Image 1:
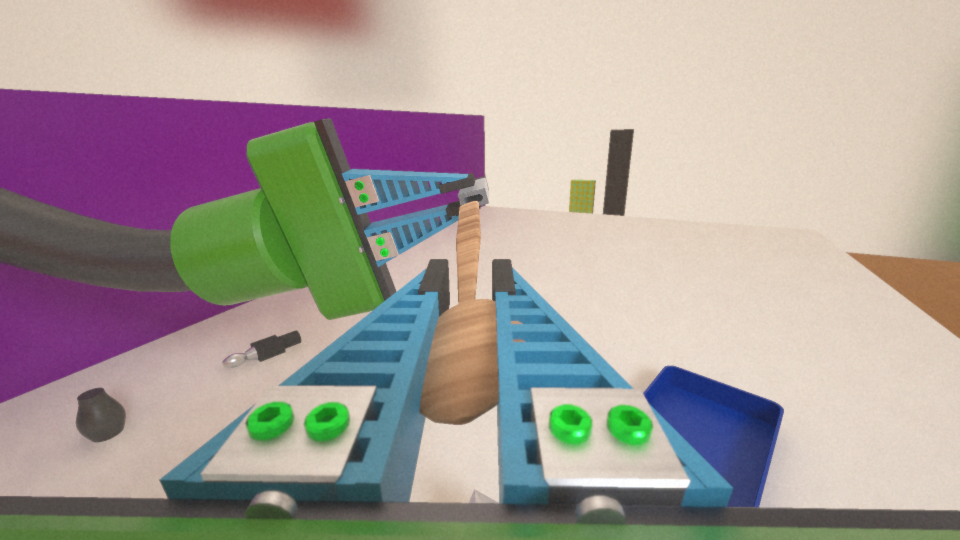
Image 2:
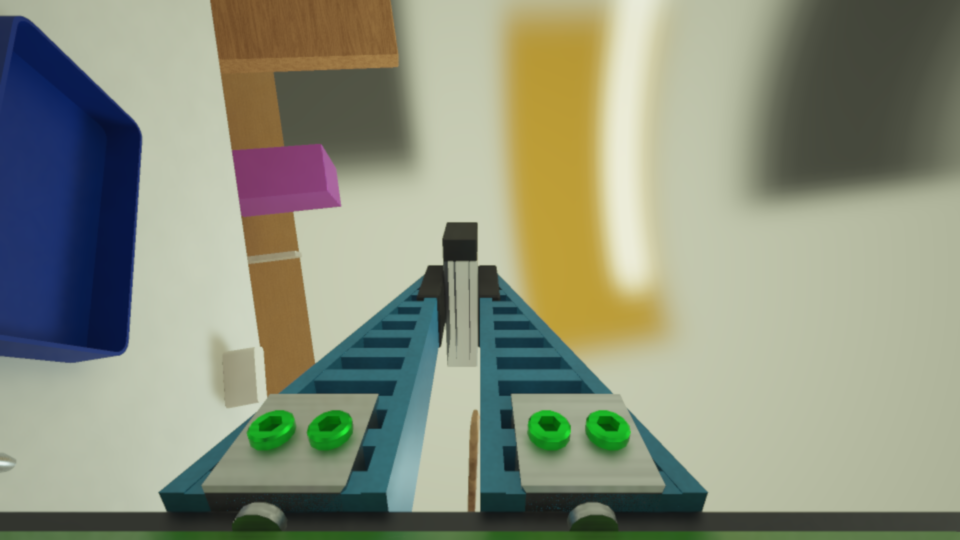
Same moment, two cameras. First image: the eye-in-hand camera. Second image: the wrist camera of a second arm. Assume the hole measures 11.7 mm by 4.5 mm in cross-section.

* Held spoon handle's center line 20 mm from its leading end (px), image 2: [473, 454]
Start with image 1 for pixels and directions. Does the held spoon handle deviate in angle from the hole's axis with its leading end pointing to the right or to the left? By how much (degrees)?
2° left
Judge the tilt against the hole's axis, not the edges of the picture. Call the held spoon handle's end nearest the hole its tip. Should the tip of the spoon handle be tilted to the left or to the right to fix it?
The tip should be tilted to the right.
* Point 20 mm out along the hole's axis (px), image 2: [464, 398]
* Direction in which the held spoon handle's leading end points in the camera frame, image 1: [-0.02, -0.41, 0.91]
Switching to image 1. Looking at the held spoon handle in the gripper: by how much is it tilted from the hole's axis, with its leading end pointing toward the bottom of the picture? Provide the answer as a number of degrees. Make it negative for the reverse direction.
-1
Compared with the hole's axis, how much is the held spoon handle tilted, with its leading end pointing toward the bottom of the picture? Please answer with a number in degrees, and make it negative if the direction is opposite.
-1
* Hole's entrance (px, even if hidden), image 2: [463, 351]
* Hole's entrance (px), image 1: [473, 199]
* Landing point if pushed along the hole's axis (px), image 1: [471, 193]
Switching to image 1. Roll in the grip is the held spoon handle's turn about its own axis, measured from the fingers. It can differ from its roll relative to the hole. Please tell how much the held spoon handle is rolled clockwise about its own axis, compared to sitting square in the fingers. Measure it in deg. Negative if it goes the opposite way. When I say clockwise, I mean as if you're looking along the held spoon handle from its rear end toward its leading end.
-18
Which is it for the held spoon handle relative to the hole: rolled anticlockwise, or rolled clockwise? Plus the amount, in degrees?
4° anticlockwise
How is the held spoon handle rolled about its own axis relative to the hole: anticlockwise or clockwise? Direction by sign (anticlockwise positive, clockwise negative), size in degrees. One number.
4
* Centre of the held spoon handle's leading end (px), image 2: [475, 415]
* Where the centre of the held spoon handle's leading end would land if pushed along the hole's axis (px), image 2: [474, 352]
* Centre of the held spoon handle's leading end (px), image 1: [469, 204]
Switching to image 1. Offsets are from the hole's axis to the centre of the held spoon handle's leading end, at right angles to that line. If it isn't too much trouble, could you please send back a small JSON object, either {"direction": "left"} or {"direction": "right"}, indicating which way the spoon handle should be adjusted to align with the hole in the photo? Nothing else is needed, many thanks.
{"direction": "right"}
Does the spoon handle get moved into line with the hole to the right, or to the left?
right
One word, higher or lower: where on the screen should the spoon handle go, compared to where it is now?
lower
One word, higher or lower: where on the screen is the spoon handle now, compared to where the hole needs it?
higher
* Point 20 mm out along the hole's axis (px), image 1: [471, 207]
